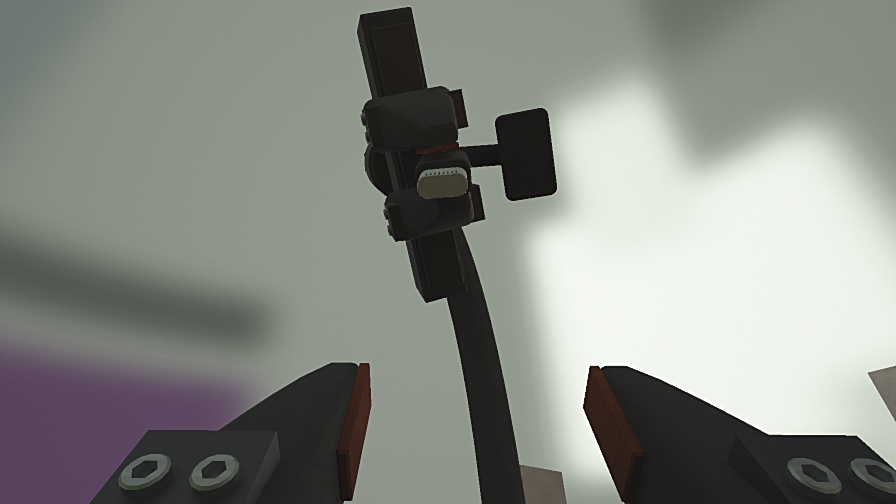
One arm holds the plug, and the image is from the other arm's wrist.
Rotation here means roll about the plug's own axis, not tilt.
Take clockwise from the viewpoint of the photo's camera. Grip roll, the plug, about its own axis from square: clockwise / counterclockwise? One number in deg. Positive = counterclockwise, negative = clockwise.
-6
